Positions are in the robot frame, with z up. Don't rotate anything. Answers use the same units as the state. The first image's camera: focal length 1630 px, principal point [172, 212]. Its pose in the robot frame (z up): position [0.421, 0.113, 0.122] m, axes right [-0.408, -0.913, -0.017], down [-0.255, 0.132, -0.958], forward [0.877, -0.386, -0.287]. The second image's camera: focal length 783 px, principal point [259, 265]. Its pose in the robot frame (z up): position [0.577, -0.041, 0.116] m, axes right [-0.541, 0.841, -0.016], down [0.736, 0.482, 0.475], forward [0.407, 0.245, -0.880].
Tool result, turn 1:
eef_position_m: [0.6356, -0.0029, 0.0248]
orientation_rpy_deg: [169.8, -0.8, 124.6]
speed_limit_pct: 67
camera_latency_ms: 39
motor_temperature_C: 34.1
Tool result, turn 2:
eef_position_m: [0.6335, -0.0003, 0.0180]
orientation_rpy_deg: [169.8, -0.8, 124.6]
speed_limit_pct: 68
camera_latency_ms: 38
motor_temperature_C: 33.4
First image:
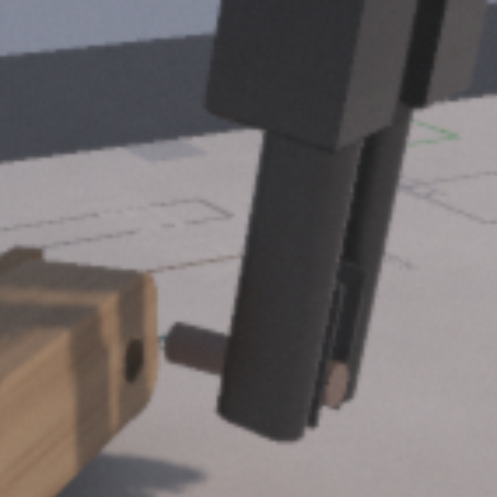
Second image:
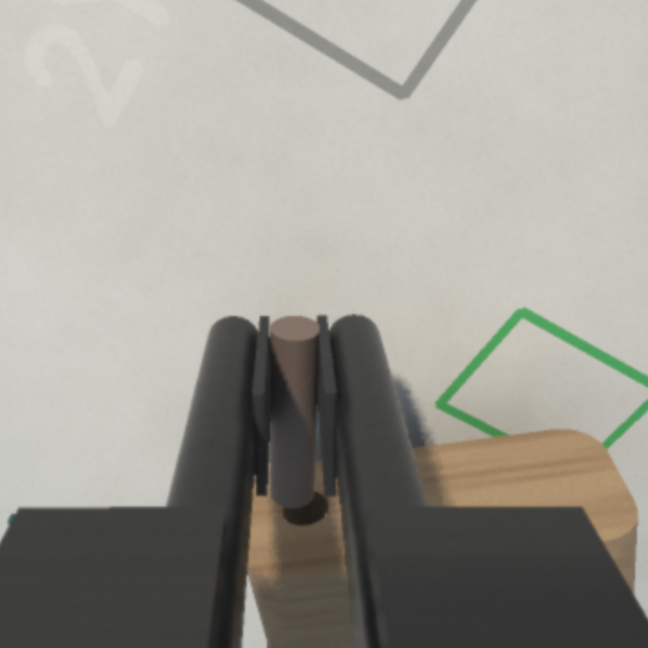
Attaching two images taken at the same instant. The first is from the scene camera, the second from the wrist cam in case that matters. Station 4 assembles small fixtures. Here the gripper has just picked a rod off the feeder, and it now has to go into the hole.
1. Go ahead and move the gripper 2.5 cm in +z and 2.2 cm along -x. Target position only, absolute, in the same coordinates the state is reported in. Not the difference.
[0.6115, -0.0003, 0.0430]
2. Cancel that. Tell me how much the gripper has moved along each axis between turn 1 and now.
[-0.0021, 0.0026, -0.0068]
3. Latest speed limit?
68%
